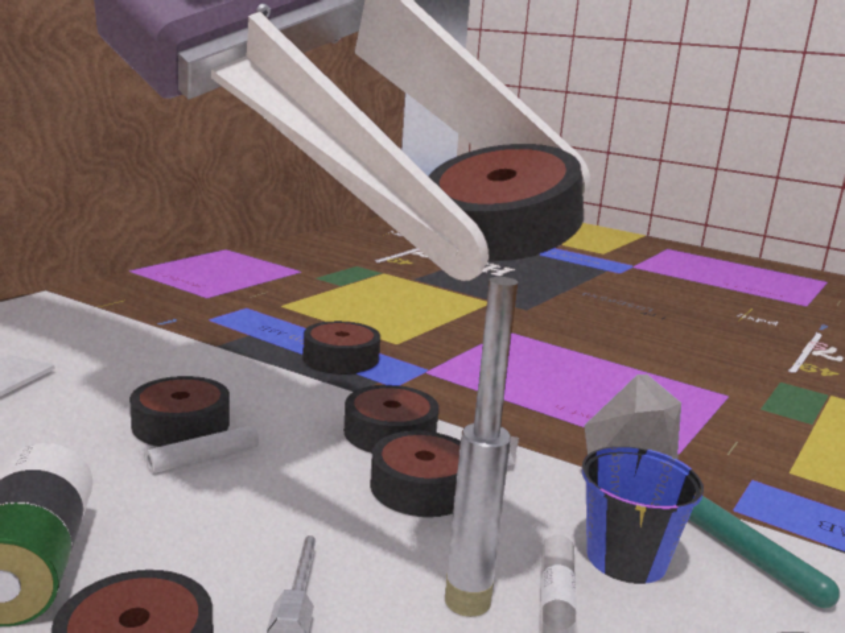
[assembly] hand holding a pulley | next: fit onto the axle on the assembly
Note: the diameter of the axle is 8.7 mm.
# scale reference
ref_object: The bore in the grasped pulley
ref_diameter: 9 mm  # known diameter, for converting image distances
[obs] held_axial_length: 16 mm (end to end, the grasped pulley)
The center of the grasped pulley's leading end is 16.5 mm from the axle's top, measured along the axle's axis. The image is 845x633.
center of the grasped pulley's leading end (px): [507, 224]
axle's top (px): [503, 281]
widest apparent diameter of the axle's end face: 29 px
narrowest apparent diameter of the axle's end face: 8 px
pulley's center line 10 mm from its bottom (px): [503, 194]
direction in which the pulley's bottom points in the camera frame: [0.16, 0.83, 0.54]
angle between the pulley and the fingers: 59°
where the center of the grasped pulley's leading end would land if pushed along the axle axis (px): [501, 276]
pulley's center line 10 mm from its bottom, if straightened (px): [510, 191]

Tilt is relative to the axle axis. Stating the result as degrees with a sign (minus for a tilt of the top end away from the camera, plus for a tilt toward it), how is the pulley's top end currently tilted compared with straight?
+16°

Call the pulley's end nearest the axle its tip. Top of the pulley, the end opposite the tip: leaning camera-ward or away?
Camera-ward

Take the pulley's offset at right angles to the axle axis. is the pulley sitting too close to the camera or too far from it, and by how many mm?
too far from the camera, 5.1 mm

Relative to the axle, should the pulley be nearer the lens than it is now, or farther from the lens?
Nearer

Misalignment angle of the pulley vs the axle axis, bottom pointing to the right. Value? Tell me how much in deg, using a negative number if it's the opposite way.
11

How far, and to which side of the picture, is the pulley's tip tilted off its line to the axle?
11° to the right
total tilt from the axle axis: 19°
